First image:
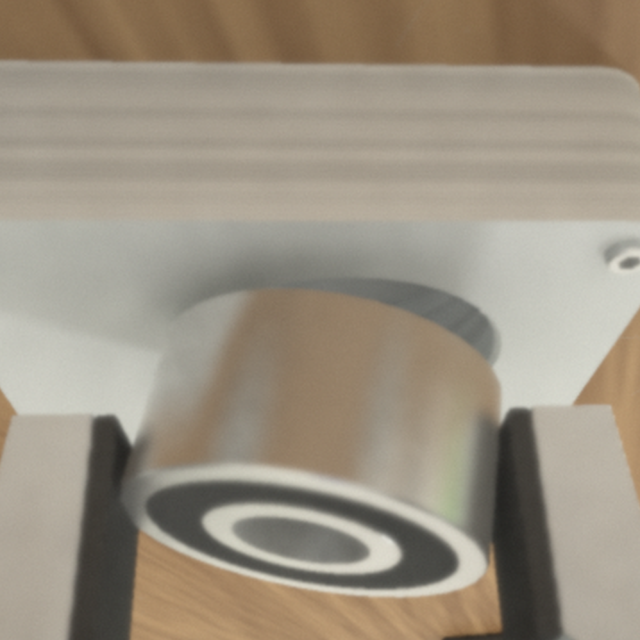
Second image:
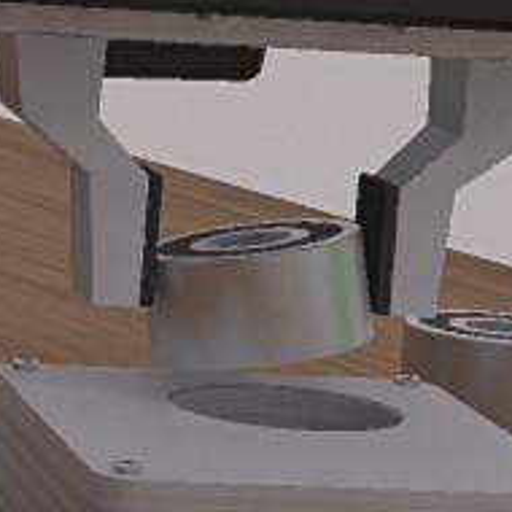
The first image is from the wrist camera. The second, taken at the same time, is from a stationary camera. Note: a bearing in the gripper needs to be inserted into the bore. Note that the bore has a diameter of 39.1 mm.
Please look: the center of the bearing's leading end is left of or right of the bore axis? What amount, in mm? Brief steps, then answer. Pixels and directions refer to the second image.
Leading end at (262, 346), bore at (286, 406)
Gap along the axis ≈ 8.3 mm
Pushed straight in, it lands at (258, 394)
Its miss has a component of 28.9 px left
Scale that way ≈ 5.9 px/mm
Offset = 28.9 / 5.9 = 4.9 mm
Answer: 4.9 mm left

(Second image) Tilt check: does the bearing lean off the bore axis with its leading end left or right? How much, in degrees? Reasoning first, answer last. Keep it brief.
Leading end at (262, 346)
10 mm back along its center line: (255, 288)
If it were straight, that would be at (267, 288)
The difference has a component of 11.5 px left
At about 5.86 px/mm, that's 11.5 / 5.86 = 2.0 mm
Its tail end leans asin(2.0 / 10) = 12° that way, so its leading end points right
Answer: 12 deg right

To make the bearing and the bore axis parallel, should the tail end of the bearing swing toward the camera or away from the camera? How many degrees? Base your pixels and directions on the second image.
1 deg away

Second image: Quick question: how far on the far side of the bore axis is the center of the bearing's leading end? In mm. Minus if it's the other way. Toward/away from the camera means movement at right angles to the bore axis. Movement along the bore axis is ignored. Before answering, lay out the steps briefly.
The second image: leading end at (262, 346), bore at (286, 406)
The first image: leading end at (330, 382), bore at (342, 358)
Let g be the gap along the axis, d the offset away from the second image's camera, and s the offset to the right in the second image
s ≈ -4.9 mm
In the second image it looks 9.9 mm out along the axis: 0.98 g + 0.18 d = 9.9
In the first image it looks 2.6 mm out along the axis: 0.9 g - 0.41 d + 0.14 s = 2.6
Solving: g = 8.2 mm, d = 10.1 mm
Answer: 10.1

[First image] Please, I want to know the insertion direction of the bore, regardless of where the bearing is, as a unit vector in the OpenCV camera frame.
[-0.03, -0.87, 0.49]

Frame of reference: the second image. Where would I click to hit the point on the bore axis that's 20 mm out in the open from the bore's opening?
(296, 289)

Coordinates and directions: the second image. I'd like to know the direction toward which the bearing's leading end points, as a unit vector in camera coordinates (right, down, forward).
[0.12, 0.99, 0.05]

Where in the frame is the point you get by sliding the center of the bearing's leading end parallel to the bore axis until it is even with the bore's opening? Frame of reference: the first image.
(329, 318)
